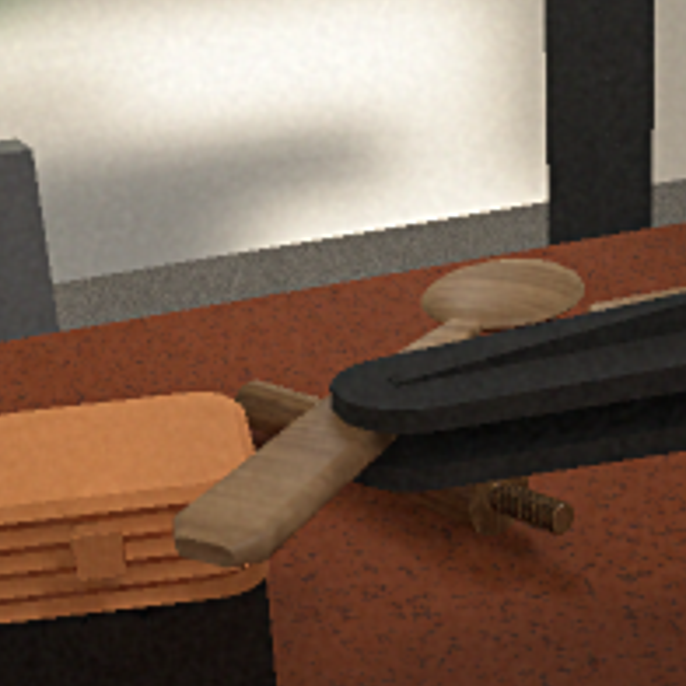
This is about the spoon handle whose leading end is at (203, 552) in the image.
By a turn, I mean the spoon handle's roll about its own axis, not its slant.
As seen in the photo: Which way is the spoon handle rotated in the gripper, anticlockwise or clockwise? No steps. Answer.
Clockwise
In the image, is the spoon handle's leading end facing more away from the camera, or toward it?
Toward
